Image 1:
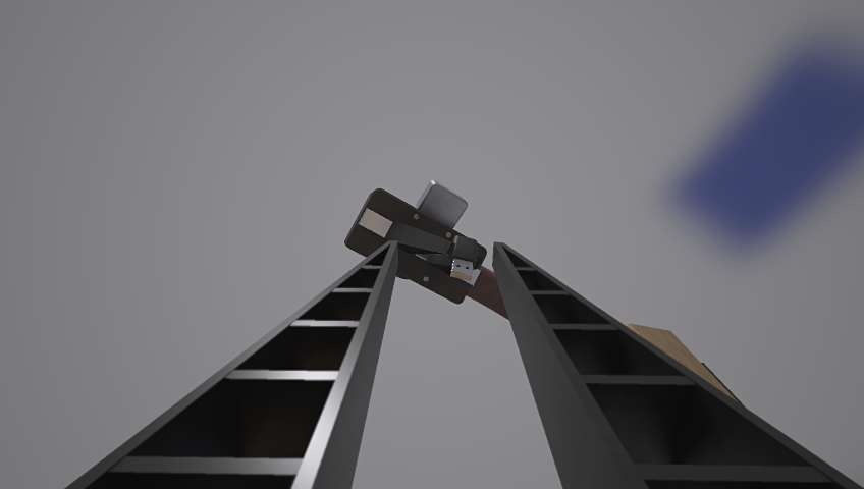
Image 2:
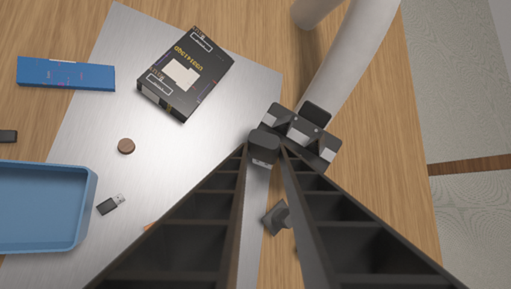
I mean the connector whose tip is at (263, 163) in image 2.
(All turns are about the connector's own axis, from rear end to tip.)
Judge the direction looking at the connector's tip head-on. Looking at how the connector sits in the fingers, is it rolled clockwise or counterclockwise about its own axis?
Counterclockwise
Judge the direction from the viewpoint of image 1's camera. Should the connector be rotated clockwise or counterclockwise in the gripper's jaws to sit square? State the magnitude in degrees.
Clockwise, 21°
